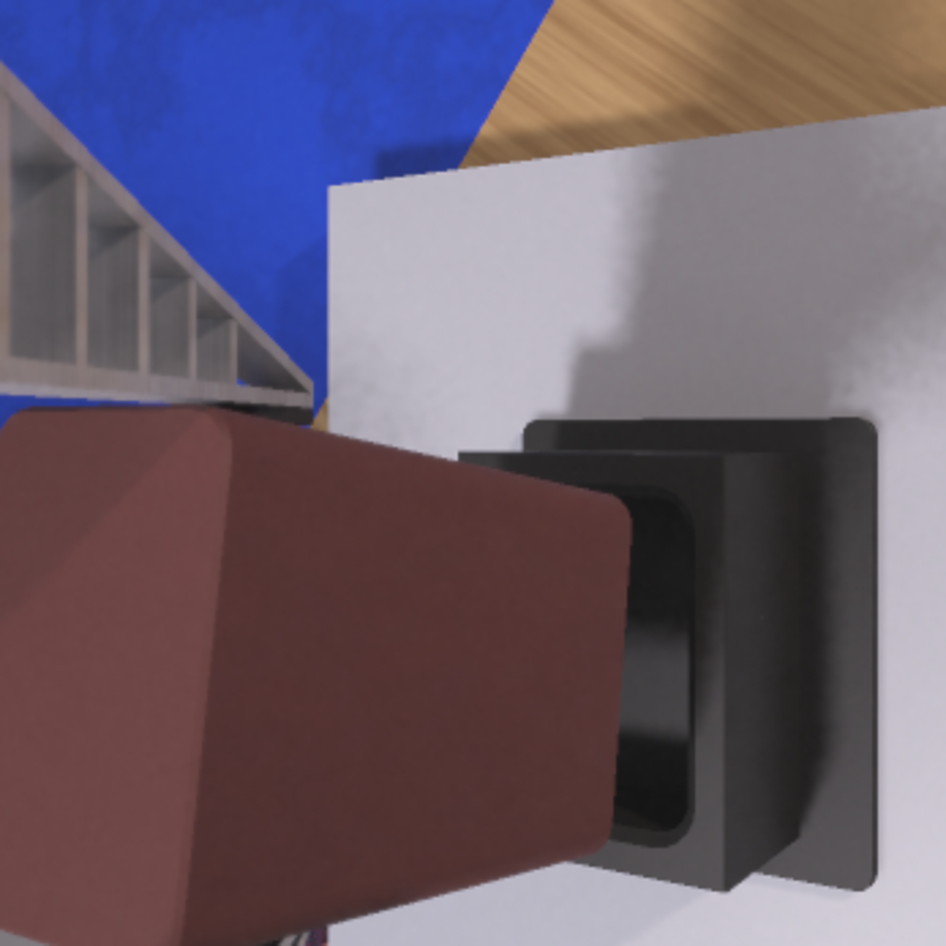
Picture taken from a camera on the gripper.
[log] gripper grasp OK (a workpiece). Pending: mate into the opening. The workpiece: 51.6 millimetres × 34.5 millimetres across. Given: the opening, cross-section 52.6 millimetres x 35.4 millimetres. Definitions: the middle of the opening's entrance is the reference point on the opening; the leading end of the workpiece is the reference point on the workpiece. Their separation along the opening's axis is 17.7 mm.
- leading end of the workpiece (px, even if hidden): (521, 663)
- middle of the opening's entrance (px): (582, 659)
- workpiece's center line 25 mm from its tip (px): (422, 664)
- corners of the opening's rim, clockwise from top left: (490, 493), (683, 498), (683, 840), (490, 806)
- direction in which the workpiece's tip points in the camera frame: [0.52, 0.14, 0.84]
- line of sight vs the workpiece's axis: 31.8°
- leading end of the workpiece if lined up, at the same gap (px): (524, 676)
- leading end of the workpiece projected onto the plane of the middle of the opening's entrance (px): (579, 647)
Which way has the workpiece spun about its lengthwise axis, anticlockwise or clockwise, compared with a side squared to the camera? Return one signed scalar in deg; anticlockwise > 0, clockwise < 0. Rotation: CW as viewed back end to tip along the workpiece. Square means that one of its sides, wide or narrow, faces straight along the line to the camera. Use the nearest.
-5.8
